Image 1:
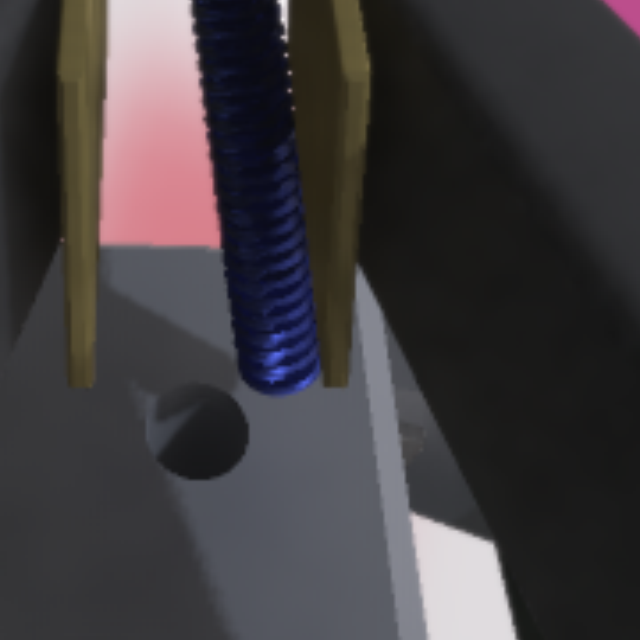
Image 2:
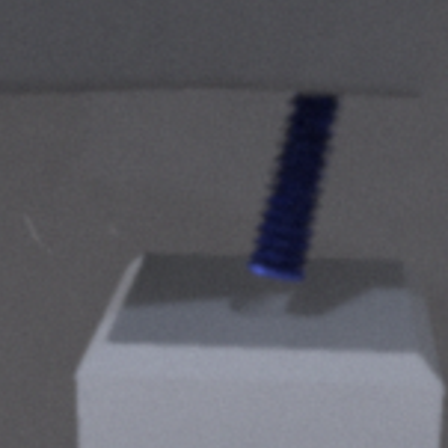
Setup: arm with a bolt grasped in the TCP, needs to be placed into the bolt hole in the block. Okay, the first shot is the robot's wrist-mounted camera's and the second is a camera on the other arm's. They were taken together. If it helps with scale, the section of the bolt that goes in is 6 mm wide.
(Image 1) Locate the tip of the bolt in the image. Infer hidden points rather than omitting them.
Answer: (280, 366)
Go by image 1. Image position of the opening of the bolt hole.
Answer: (197, 430)
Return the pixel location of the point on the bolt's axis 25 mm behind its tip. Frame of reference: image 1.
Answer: (240, 40)
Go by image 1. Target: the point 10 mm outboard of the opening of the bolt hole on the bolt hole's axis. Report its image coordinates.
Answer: (205, 331)
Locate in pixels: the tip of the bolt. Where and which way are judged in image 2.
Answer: (275, 274)
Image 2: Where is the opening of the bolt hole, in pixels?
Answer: (263, 305)
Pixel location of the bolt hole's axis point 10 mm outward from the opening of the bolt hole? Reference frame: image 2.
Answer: (265, 209)
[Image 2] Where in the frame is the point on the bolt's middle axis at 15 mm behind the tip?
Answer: (312, 118)
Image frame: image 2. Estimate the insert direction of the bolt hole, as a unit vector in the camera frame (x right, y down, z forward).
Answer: [-0.02, 0.92, 0.39]
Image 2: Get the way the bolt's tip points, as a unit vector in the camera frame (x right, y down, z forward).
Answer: [-0.23, 0.94, 0.24]
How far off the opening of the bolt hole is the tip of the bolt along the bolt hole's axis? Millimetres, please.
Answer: 5.1 mm
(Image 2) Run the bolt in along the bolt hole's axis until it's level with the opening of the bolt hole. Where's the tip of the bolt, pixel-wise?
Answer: (274, 324)
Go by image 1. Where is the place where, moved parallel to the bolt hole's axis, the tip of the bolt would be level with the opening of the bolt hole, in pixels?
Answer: (274, 415)
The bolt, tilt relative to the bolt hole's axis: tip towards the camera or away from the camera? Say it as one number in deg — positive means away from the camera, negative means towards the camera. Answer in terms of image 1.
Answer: -11
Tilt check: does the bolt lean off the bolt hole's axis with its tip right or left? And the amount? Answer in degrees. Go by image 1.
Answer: right, 11 degrees
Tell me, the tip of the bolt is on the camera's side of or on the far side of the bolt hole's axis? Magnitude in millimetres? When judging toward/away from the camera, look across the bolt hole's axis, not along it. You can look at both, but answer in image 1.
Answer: far side, 1.9 mm
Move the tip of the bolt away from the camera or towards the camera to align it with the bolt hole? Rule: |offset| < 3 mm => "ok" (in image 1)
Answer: ok
